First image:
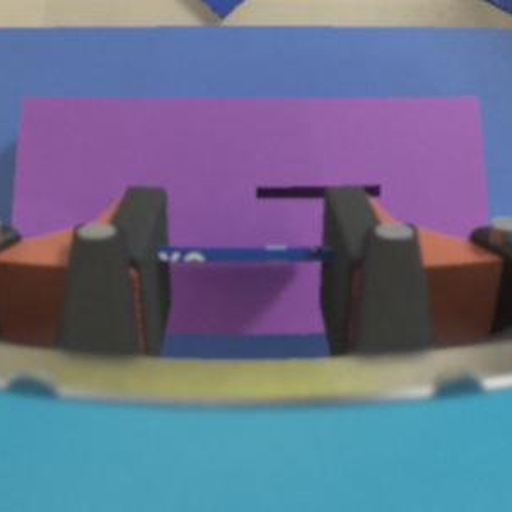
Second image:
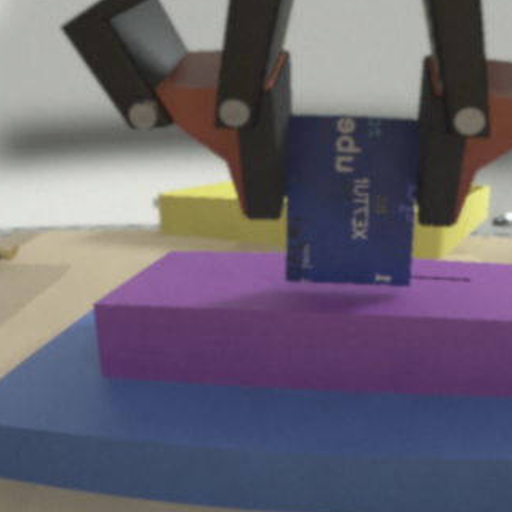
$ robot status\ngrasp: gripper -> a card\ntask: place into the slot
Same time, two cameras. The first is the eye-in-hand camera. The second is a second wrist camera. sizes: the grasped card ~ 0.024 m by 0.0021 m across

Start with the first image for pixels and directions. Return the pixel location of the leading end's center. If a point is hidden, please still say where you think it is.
(245, 256)

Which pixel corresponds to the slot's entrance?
(319, 192)

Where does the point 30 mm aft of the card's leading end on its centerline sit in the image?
(245, 254)

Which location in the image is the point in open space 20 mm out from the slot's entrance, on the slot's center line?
(333, 177)

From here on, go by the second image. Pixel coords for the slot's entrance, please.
(415, 277)

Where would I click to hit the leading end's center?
(348, 282)

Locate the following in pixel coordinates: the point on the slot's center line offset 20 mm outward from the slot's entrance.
(421, 184)

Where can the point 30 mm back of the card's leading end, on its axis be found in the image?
(353, 126)

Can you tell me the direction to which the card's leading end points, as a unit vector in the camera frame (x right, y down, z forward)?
[-0.04, 0.94, 0.33]

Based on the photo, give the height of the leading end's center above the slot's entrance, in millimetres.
1 mm

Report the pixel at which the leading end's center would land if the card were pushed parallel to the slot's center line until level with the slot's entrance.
(347, 289)

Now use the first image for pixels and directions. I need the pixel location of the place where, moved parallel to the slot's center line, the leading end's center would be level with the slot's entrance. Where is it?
(245, 256)

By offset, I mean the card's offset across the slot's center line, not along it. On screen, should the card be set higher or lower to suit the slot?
higher

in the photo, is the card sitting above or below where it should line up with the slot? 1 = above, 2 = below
2
